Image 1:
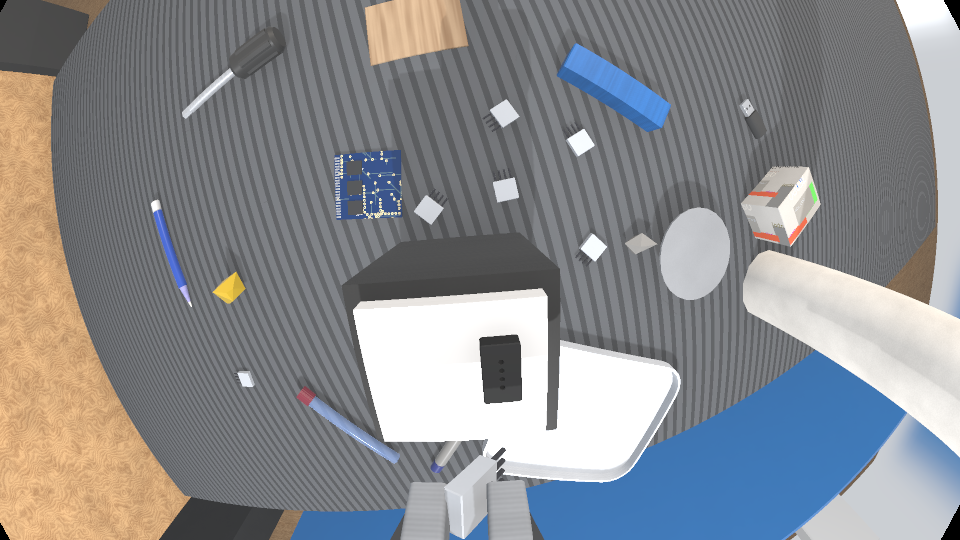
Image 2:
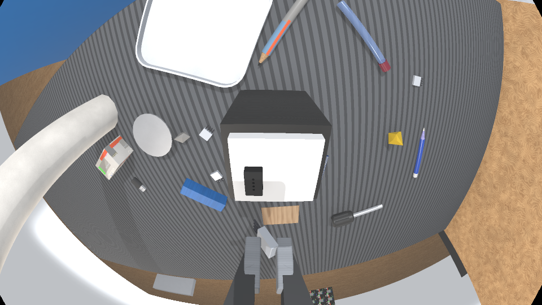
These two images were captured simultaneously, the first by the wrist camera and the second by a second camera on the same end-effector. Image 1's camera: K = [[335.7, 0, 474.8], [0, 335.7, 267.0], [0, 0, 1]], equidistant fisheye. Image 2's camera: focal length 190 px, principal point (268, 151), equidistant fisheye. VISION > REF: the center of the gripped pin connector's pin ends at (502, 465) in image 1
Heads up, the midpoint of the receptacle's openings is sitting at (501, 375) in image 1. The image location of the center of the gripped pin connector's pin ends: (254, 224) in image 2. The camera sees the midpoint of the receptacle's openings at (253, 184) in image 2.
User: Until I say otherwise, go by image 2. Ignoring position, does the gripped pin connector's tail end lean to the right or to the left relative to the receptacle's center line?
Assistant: Right
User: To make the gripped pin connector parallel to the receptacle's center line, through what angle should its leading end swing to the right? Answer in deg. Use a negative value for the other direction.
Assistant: 33
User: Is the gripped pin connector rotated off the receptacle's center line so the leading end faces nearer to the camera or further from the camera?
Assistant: Nearer
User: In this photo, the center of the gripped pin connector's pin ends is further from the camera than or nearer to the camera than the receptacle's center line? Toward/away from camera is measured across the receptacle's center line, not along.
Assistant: Nearer
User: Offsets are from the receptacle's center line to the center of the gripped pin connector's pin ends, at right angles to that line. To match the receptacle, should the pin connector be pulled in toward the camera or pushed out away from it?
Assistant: Pushed out
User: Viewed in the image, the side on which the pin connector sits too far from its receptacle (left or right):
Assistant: Right
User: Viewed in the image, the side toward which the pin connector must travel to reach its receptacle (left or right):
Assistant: Left
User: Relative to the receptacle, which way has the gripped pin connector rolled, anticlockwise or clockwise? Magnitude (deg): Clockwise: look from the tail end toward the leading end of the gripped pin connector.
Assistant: Clockwise, 2°
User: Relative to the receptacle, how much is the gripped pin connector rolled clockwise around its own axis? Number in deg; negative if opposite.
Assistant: 2
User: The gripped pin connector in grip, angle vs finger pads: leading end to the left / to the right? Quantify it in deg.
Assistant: Left, 33°
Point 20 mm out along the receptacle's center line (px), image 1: (507, 409)
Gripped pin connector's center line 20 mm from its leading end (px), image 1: (456, 512)
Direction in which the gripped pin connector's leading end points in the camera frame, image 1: [0.54, -0.09, 0.84]
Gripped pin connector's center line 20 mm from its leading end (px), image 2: (272, 250)
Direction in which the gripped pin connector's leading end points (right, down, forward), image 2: [-0.53, -0.56, 0.64]
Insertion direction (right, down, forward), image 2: [0.00, -0.52, 0.86]
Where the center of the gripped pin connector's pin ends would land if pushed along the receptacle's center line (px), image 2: (257, 181)
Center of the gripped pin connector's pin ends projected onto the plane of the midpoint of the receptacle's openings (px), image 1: (494, 383)
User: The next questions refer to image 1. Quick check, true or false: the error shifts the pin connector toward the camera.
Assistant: False
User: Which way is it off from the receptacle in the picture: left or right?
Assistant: Left
